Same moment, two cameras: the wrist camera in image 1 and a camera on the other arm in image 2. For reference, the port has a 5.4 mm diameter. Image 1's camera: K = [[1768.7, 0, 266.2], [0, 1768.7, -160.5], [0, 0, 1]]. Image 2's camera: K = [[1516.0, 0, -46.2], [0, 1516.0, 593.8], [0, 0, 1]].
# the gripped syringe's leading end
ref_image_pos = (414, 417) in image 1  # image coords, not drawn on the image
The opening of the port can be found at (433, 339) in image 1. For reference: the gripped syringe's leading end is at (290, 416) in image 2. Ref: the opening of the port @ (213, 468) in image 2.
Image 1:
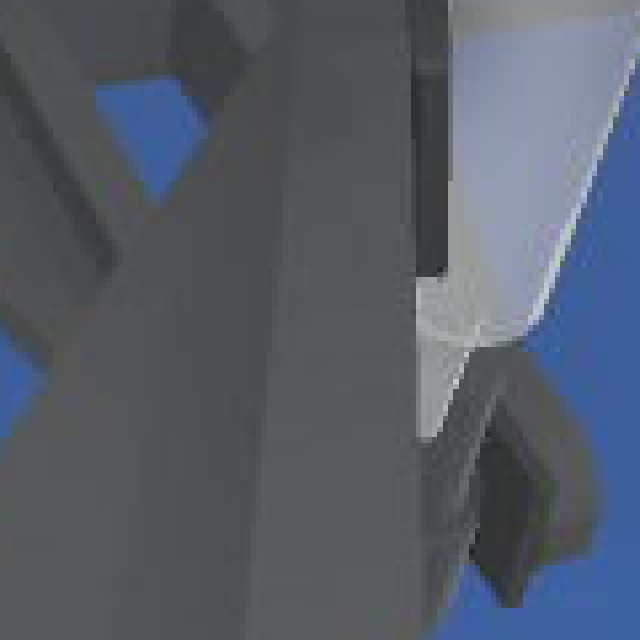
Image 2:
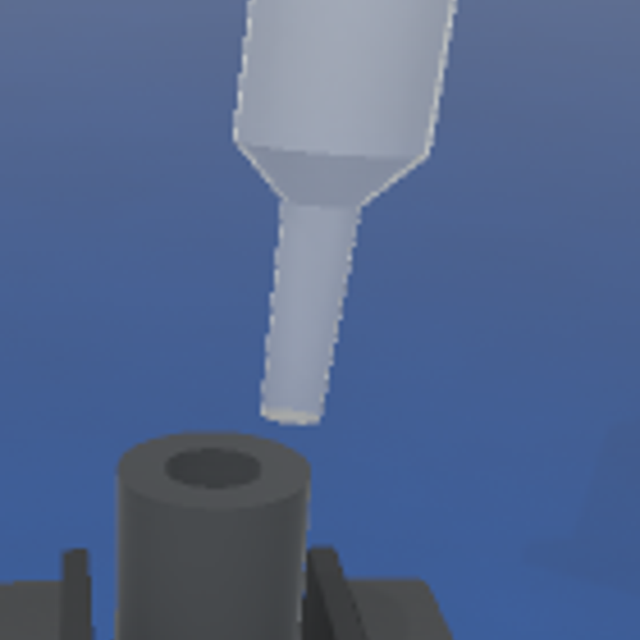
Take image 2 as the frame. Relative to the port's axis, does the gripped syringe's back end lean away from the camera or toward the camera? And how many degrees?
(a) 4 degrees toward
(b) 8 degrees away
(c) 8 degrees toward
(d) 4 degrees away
b

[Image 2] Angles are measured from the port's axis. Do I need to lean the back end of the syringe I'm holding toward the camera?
Yes.

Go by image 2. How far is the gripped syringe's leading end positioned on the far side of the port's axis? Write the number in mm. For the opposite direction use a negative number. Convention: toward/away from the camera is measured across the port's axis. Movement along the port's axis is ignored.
6.9

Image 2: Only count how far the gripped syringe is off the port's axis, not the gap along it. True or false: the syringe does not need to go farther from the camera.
True

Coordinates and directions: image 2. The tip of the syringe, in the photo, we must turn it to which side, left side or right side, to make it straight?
right

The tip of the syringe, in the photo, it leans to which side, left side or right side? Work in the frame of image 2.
left
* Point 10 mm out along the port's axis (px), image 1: (465, 231)
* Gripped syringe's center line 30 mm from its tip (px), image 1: (515, 104)
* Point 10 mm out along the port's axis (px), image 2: (220, 291)
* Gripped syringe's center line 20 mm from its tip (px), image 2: (343, 54)
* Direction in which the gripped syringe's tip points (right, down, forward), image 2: [-0.06, 0.93, 0.36]
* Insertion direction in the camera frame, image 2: [0.04, 0.88, 0.47]
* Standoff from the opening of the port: 0.4 mm
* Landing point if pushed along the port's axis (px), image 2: (289, 423)
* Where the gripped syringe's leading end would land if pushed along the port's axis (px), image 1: (413, 422)

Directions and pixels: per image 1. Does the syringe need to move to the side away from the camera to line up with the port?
Yes

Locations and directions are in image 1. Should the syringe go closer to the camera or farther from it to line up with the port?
Farther
